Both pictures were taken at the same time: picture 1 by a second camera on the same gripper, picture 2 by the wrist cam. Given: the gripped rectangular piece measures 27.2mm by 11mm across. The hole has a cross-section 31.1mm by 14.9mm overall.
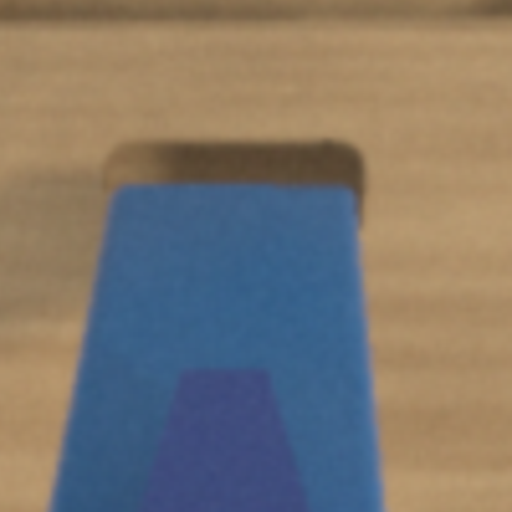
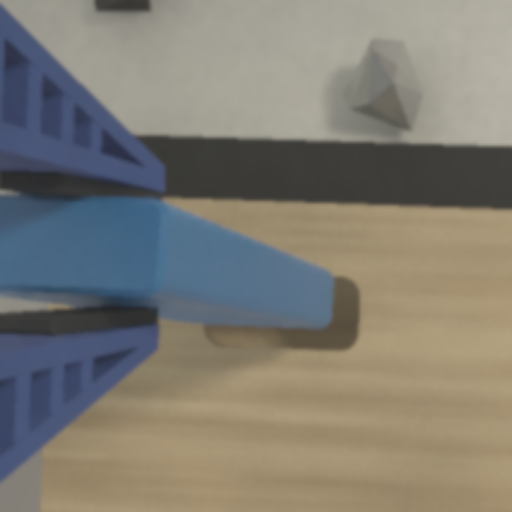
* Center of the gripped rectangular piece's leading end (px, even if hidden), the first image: (232, 227)
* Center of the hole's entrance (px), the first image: (234, 194)
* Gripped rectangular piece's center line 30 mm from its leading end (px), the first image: (226, 361)
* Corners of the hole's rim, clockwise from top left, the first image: (101, 140), (366, 139), (362, 246), (106, 247)
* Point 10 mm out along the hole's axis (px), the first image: (234, 239)
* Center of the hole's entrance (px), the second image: (281, 311)
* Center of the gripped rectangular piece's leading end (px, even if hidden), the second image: (260, 296)
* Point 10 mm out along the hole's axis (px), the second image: (266, 313)
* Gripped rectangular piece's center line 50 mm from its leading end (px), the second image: (140, 266)
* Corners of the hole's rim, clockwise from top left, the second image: (205, 270), (361, 276), (358, 352), (202, 346)
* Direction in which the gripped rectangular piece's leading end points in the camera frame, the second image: [0.07, 0.11, 0.99]
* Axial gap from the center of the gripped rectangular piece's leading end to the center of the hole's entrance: 12.9 mm
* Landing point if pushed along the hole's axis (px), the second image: (281, 294)
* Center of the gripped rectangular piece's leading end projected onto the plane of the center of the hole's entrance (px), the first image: (232, 170)

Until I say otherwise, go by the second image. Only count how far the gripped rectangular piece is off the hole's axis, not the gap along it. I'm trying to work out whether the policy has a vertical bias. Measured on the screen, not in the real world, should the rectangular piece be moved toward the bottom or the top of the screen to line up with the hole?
Bottom

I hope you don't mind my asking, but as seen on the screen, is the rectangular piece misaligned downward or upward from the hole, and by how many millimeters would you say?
Upward, 3.3 mm

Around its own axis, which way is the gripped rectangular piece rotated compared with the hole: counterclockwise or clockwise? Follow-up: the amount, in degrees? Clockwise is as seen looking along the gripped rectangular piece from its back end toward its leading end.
0.0°

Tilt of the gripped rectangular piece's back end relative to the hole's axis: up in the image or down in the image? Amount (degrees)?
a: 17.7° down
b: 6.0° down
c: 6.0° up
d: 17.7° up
c

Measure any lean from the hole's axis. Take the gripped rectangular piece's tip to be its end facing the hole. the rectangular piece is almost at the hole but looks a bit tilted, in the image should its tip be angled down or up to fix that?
its tip should be angled up.

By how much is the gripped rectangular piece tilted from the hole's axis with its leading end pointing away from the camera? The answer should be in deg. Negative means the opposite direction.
-0.6

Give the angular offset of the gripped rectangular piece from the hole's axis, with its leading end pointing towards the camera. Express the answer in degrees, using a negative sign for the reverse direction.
0.6
